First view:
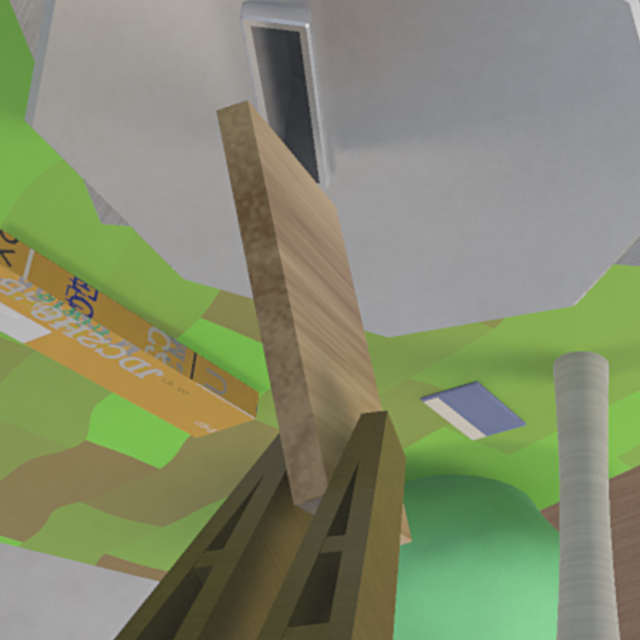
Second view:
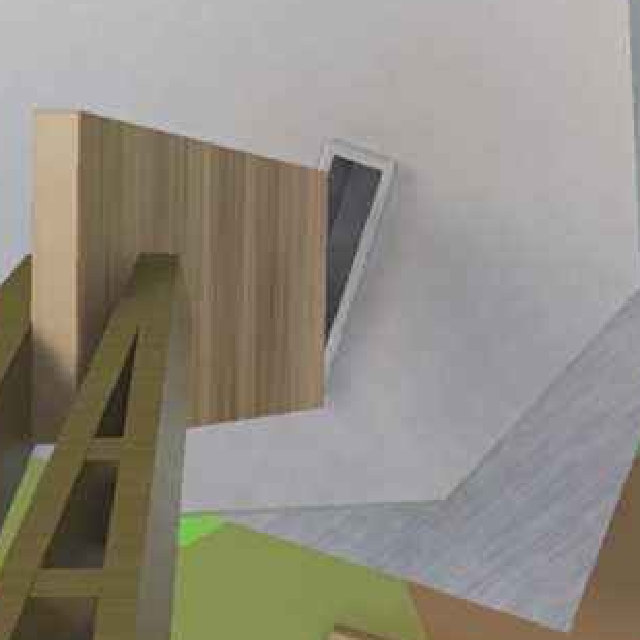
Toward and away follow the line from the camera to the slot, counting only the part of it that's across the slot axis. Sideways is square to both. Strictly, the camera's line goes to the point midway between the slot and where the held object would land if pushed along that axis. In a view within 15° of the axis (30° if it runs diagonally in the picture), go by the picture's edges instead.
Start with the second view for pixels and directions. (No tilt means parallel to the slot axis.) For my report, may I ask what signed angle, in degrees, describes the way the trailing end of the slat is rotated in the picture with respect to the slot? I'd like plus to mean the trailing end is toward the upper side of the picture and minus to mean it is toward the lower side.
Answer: +11°
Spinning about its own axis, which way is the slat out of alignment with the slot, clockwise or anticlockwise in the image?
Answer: It's out anticlockwise.
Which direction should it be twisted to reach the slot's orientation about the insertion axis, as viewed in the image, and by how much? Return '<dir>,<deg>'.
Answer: clockwise,20
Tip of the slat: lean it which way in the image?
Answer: Left
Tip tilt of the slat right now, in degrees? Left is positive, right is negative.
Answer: -11°
